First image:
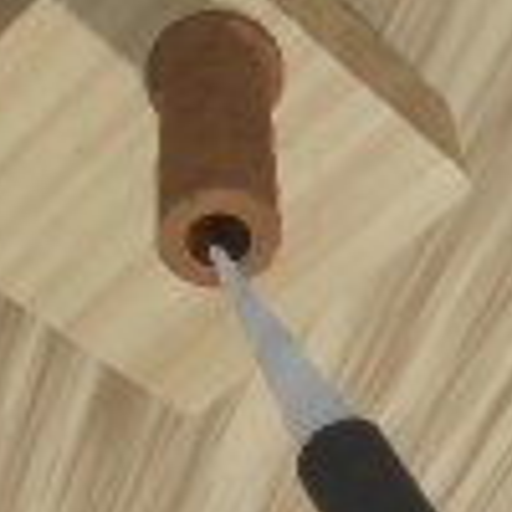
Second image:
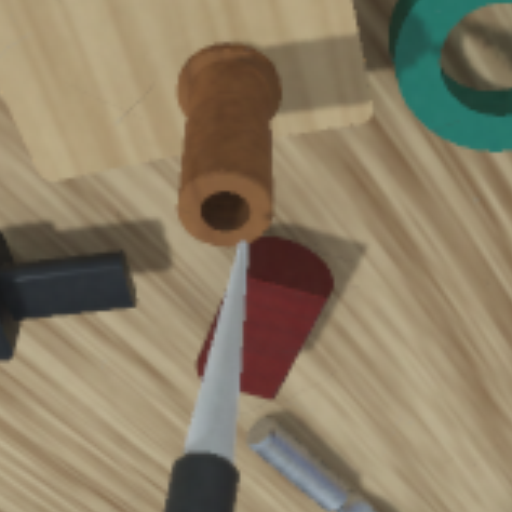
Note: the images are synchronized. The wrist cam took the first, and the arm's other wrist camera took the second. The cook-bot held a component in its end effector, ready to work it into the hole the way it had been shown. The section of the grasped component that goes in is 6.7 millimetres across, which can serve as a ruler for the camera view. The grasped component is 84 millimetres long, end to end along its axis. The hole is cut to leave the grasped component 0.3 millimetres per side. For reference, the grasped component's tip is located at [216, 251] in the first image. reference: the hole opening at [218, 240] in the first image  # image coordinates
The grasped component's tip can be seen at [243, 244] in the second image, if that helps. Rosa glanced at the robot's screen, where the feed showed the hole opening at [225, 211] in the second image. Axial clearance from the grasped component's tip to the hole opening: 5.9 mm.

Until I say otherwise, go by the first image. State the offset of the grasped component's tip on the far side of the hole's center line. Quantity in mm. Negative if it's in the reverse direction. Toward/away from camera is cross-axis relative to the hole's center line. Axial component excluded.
-2.9
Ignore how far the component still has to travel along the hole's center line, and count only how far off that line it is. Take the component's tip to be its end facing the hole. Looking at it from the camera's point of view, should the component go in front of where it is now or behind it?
behind
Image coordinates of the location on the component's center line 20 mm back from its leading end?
[282, 362]
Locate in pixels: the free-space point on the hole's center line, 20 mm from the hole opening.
[223, 361]
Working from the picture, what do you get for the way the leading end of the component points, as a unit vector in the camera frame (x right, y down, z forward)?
[-0.51, -0.58, 0.64]
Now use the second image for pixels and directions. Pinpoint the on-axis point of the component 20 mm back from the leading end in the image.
[223, 369]
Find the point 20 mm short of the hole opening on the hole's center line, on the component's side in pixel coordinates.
[222, 304]
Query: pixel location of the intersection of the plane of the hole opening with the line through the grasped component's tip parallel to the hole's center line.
[243, 219]
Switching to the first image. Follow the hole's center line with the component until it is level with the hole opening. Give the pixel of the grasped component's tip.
[215, 218]
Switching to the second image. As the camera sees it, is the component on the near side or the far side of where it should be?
the far side
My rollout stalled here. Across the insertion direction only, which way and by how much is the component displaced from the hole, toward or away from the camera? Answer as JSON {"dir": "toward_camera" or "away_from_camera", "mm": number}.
{"dir": "away_from_camera", "mm": 1.2}
